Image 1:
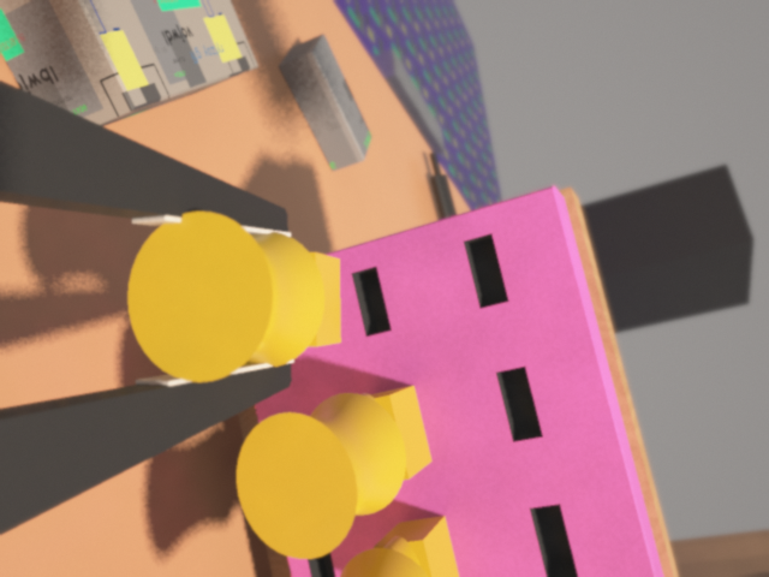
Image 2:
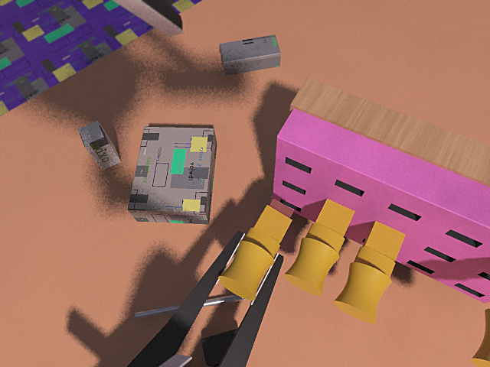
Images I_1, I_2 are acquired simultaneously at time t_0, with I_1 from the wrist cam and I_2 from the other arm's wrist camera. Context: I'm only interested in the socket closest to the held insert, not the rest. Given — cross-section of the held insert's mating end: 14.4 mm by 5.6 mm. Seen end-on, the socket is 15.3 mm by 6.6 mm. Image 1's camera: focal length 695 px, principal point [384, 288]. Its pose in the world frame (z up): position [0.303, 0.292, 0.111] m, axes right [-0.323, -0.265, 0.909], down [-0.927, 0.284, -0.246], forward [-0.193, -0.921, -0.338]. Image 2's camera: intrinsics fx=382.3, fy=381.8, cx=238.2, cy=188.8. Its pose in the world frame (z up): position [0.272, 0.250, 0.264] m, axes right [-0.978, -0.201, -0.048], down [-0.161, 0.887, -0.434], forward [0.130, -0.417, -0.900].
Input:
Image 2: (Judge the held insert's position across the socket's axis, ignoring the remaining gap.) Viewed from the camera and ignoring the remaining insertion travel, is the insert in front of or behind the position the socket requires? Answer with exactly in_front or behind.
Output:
behind
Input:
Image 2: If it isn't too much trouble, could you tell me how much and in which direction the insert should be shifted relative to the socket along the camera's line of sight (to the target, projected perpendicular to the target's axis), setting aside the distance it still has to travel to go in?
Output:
6 mm toward the camera
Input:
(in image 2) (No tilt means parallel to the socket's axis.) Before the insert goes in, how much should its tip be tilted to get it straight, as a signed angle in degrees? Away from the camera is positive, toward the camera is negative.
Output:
-8°
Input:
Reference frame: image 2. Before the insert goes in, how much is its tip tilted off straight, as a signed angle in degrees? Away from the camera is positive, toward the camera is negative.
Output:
+8°
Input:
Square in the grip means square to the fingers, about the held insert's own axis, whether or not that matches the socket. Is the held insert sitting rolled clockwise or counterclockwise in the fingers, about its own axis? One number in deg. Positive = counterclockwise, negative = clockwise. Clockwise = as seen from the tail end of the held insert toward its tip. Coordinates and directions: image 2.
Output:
0
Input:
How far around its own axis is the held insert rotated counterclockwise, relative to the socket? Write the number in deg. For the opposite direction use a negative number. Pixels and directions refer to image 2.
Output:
-13
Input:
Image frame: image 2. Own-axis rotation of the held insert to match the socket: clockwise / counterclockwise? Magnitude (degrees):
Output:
13° counterclockwise
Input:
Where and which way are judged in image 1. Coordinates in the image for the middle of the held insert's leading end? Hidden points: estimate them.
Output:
[325, 301]
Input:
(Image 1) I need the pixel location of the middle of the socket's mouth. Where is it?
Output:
[371, 301]
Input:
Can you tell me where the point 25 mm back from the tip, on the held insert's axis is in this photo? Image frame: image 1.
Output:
[285, 300]
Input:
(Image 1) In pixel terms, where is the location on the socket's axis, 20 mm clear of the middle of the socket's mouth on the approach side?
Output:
[335, 302]
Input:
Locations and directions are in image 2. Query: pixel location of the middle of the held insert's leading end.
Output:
[282, 206]
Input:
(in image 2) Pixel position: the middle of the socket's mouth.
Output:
[293, 187]
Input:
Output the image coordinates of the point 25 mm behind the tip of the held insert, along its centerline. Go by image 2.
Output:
[264, 238]
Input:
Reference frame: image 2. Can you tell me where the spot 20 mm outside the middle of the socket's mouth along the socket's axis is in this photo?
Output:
[279, 214]
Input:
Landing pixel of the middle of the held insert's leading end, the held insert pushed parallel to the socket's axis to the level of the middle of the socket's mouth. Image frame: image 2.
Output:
[290, 190]
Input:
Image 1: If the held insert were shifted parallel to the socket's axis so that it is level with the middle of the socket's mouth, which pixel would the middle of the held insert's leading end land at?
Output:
[347, 301]
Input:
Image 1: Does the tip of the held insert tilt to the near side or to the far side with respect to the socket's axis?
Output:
far side
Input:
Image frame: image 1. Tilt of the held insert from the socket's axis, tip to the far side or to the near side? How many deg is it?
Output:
8° to the far side
